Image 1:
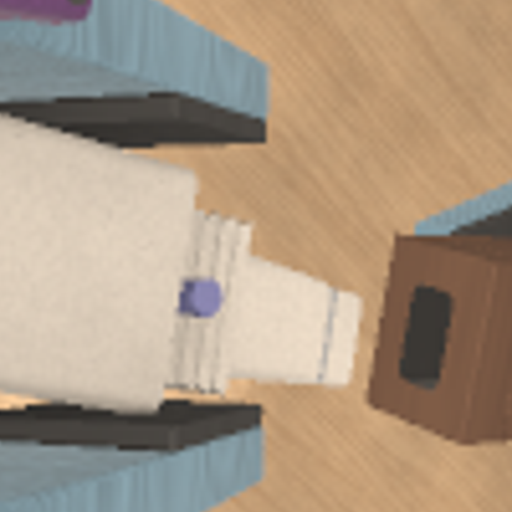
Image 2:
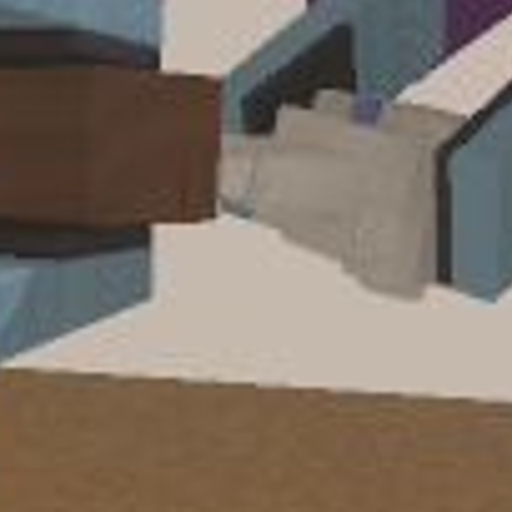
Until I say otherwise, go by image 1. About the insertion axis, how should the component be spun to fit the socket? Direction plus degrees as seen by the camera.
CW 13°
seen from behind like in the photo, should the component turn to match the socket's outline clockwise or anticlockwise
clockwise
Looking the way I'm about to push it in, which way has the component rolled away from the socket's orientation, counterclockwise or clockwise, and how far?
Counterclockwise, 13°.
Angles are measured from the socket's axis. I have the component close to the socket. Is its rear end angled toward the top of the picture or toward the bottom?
Top
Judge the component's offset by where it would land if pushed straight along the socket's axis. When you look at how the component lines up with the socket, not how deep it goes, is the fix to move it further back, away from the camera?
No
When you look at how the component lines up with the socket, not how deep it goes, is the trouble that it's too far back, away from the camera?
Yes
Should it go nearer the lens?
Yes
